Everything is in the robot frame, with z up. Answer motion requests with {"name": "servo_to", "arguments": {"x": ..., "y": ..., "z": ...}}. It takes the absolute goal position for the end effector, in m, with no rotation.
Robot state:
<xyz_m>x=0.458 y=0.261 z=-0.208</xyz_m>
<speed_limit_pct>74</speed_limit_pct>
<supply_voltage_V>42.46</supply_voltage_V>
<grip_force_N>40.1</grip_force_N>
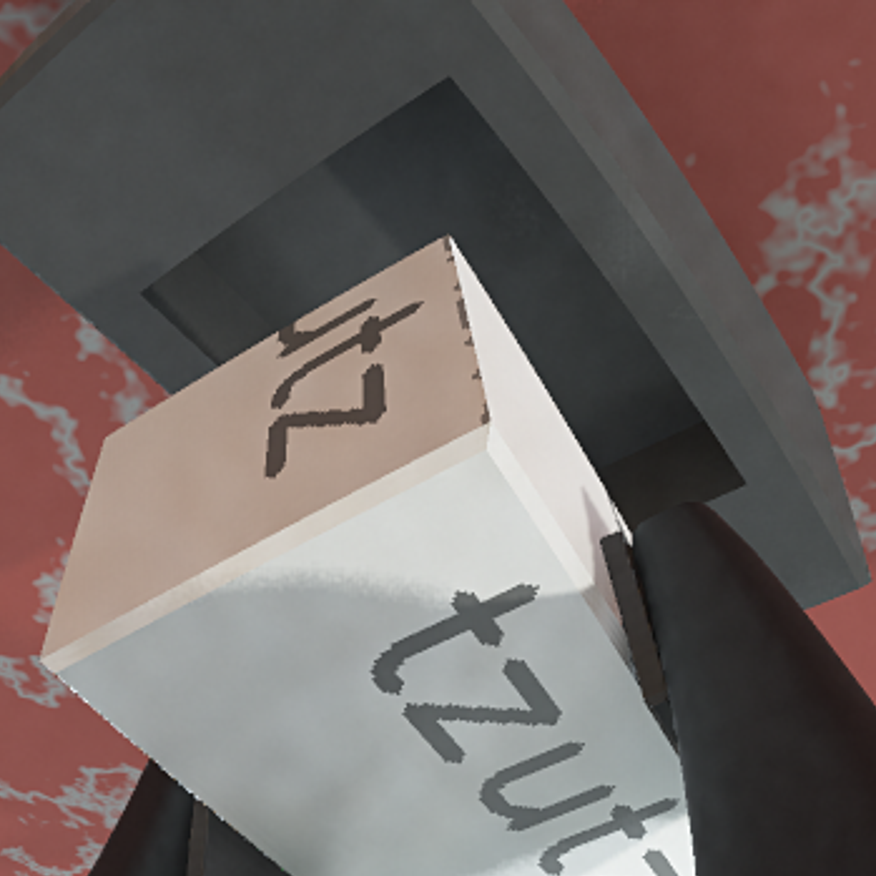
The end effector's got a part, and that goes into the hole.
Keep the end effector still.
{"name": "servo_to", "arguments": {"x": 0.458, "y": 0.261, "z": -0.208}}
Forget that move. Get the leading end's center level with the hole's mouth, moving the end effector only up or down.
{"name": "servo_to", "arguments": {"x": 0.458, "y": 0.261, "z": -0.234}}
